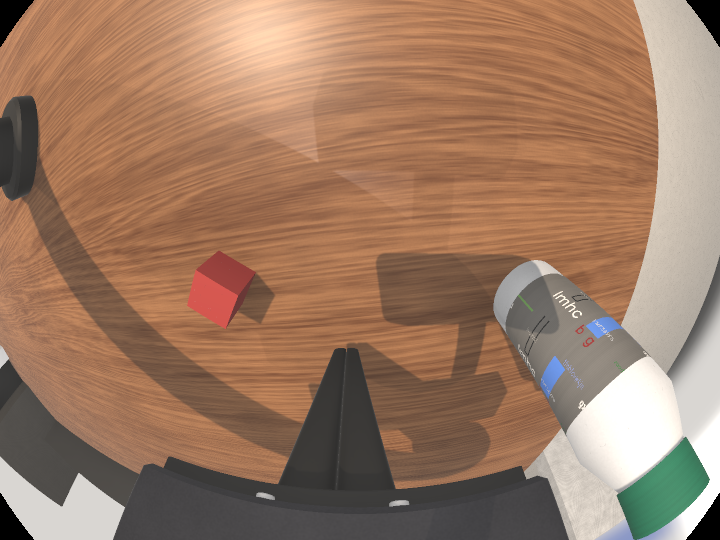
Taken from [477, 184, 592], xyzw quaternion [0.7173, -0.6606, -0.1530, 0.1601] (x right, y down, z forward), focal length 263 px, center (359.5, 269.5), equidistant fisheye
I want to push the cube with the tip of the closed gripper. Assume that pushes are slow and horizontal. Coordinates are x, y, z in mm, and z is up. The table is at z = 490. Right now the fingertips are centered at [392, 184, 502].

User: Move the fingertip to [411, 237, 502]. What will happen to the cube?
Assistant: It slides, and turns clockwise by about 25° (seen from above).

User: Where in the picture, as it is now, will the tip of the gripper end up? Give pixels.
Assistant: [231, 306]

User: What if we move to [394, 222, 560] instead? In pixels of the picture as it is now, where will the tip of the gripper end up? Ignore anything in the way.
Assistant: [223, 447]

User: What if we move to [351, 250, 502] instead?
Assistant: [232, 386]
